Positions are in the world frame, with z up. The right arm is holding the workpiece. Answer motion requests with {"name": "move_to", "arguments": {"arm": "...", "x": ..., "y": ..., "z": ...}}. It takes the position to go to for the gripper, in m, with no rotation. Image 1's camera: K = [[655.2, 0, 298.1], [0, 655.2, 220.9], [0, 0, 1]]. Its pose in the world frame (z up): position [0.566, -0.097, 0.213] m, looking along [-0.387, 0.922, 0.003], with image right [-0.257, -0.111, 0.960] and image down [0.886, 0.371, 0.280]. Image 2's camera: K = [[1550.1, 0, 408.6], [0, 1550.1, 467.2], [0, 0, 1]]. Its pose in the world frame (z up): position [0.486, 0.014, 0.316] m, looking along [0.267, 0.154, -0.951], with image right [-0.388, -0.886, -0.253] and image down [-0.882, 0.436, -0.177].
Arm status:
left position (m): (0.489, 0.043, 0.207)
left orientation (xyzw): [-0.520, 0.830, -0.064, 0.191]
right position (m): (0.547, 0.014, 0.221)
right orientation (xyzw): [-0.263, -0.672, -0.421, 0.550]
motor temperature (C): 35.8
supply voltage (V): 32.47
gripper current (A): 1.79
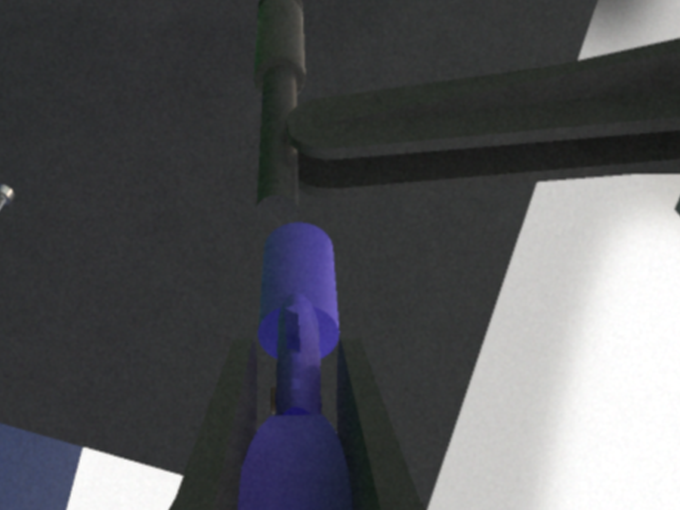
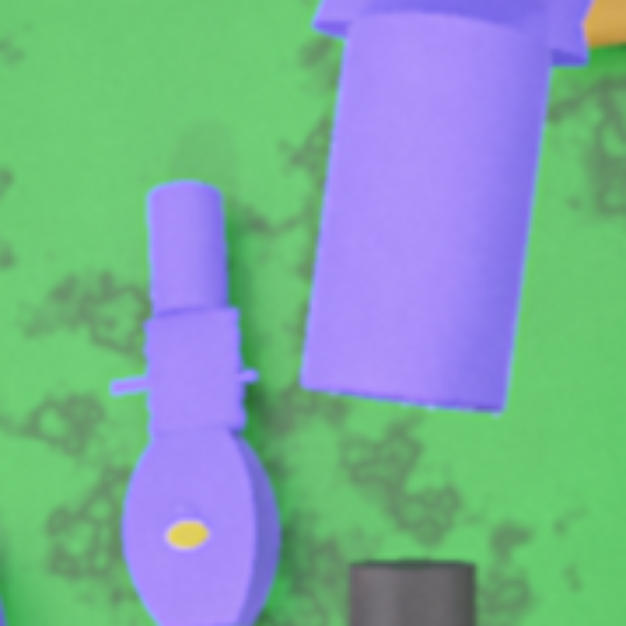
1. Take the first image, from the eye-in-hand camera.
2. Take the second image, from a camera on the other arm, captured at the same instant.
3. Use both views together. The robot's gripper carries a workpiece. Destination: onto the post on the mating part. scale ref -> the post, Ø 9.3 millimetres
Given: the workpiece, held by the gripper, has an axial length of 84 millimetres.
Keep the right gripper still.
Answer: {"name": "move_to", "arguments": {"arm": "right", "x": 0.547, "y": 0.014, "z": 0.221}}
